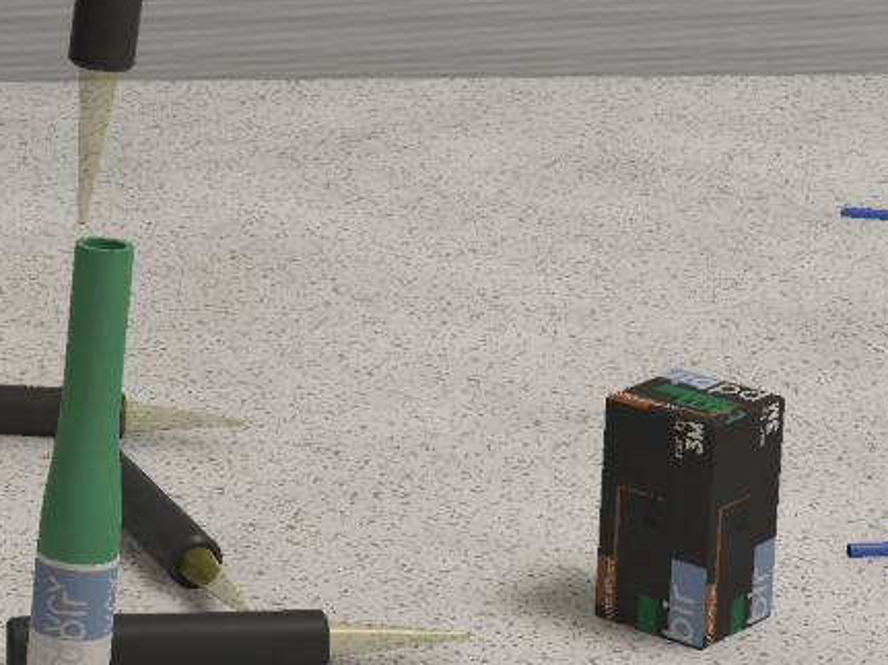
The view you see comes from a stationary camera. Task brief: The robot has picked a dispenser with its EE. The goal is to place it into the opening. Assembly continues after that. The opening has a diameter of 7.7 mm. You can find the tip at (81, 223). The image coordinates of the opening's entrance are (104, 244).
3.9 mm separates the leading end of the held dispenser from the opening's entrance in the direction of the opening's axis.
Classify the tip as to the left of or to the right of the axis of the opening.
Left
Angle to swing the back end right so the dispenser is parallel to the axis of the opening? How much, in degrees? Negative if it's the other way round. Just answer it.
-2
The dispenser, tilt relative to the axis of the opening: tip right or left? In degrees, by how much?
2 deg left
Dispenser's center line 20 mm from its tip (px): (95, 110)
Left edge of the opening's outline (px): (83, 242)
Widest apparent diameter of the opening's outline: 44 px
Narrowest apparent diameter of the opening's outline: 10 px
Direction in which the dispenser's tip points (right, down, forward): [-0.12, 0.97, 0.21]
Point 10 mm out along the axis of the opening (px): (109, 188)
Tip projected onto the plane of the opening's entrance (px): (79, 245)
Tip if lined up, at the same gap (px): (106, 222)
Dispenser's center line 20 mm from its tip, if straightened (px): (91, 110)
